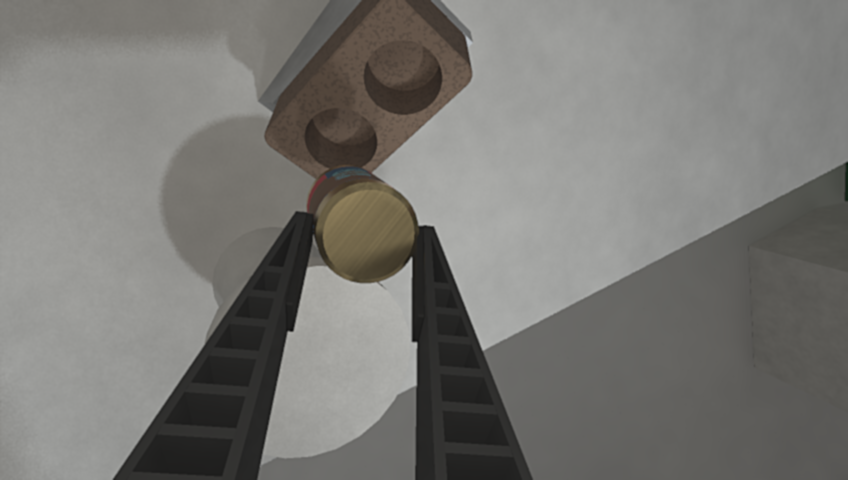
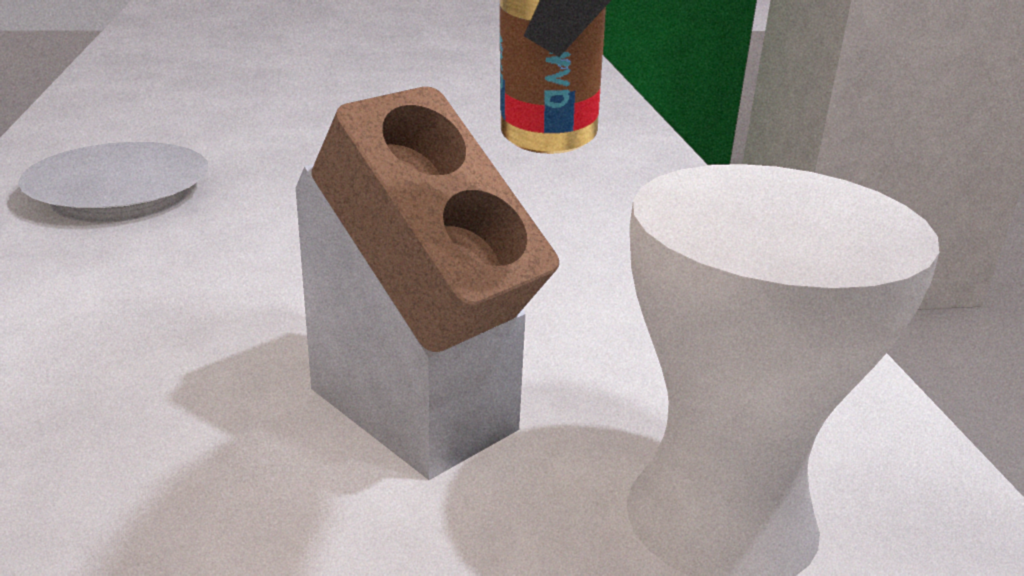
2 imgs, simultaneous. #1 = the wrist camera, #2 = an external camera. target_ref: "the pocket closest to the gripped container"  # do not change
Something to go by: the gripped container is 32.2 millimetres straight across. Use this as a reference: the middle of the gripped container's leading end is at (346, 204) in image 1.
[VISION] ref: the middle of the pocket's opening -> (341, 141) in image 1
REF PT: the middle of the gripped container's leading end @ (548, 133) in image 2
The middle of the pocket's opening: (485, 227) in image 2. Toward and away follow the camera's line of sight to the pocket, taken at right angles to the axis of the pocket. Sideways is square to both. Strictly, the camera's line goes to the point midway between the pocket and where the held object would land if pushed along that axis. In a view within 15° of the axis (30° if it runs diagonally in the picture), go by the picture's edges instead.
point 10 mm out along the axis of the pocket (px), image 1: (338, 152)
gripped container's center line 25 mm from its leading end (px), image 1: (355, 216)
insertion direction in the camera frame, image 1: [-0.01, -0.66, 0.75]
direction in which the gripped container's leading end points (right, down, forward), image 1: [-0.26, -0.23, 0.94]
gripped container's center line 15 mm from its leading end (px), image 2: (550, 91)
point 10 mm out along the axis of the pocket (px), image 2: (497, 211)
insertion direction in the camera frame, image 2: [-0.42, 0.51, 0.75]
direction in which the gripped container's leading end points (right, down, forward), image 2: [0.01, 0.79, 0.61]
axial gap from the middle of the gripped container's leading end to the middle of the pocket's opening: 0.047 m
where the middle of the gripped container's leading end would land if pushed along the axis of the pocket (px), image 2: (491, 214)
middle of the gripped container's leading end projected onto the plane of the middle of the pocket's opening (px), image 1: (356, 143)

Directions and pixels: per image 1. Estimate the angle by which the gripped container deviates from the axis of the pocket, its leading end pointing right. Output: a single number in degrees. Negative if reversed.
-8

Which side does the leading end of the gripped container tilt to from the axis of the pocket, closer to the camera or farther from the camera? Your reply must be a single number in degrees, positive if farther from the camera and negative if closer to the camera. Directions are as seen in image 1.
30

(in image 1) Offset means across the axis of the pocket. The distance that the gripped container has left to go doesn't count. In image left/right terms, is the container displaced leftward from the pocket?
No

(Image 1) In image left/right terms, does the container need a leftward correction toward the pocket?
Yes

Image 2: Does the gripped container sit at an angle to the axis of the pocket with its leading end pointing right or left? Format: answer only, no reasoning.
right

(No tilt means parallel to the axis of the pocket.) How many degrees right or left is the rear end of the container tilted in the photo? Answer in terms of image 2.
30° left.
